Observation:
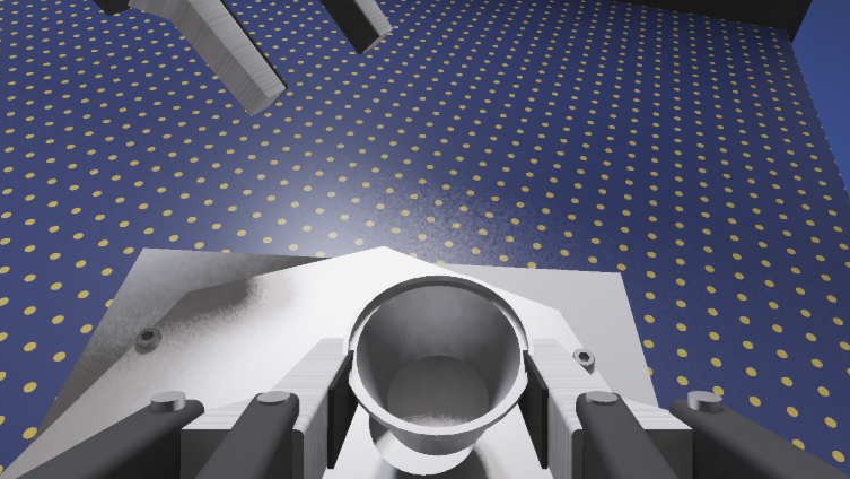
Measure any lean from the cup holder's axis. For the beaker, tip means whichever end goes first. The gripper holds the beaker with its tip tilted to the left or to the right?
The tip is tilted to the right.

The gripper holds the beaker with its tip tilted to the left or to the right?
The tip is tilted to the right.

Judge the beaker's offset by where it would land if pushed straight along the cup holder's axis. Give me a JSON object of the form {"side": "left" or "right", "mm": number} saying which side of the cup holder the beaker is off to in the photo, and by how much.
{"side": "right", "mm": 2.8}

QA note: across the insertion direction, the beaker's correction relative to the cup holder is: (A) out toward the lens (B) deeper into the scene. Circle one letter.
B
